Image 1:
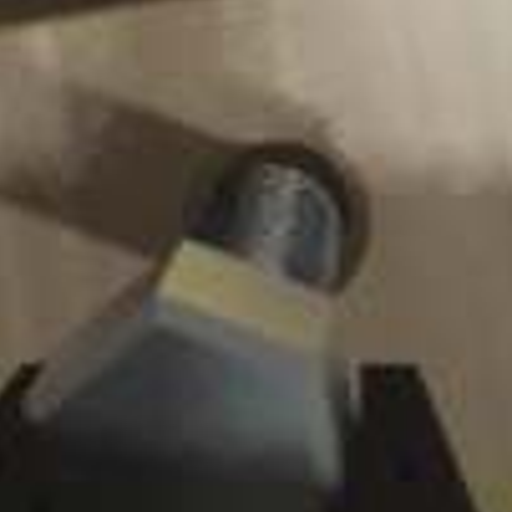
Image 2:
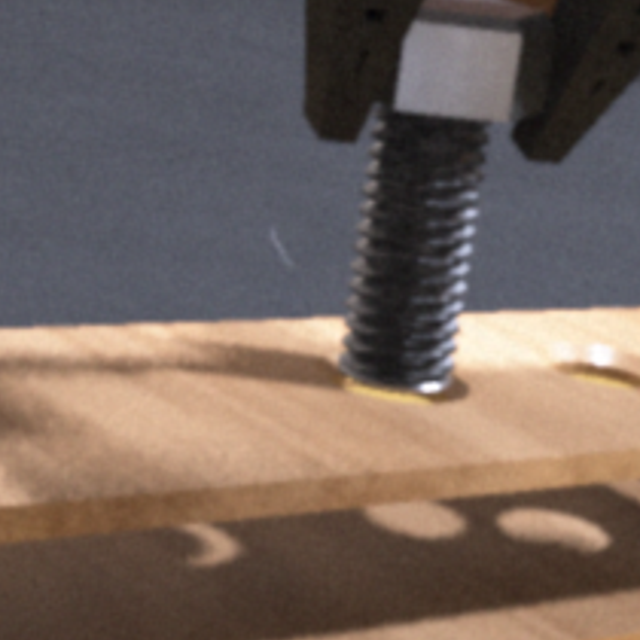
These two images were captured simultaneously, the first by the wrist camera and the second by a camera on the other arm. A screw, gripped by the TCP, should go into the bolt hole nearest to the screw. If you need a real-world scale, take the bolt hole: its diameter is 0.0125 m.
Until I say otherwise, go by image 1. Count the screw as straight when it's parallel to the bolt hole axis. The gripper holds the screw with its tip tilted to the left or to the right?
The tip is tilted to the right.
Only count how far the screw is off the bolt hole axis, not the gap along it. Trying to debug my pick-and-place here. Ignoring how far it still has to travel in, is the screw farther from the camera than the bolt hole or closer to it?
Farther
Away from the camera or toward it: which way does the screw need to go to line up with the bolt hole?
toward
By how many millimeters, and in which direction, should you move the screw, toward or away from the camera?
1.0 mm toward the camera
